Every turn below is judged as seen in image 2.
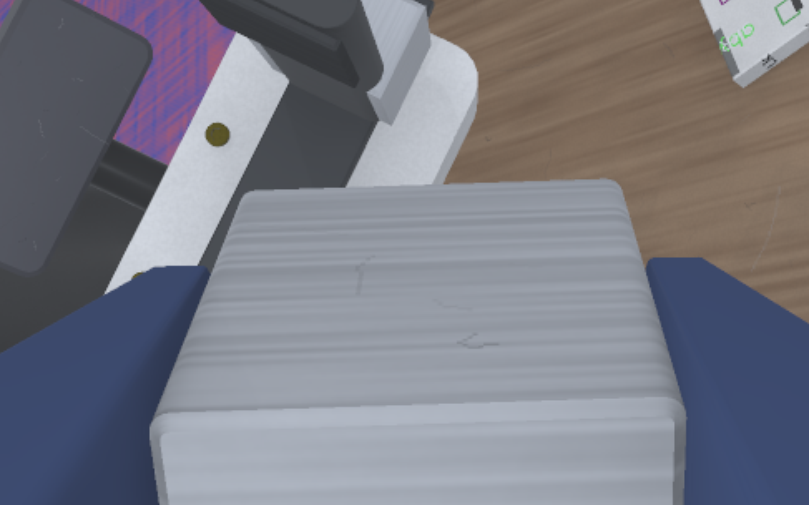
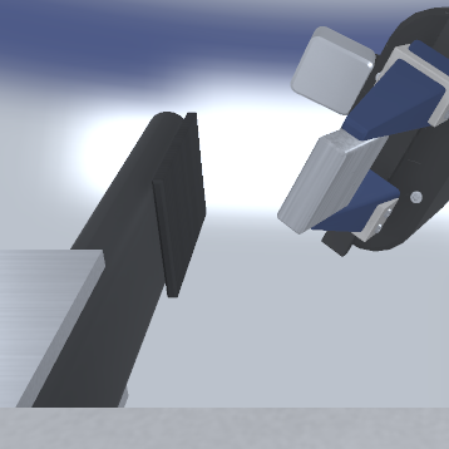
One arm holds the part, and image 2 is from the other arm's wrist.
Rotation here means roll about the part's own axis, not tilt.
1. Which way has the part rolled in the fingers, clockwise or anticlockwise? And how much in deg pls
clockwise, 1°
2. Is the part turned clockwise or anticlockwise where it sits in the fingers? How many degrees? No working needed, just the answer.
clockwise, 1°
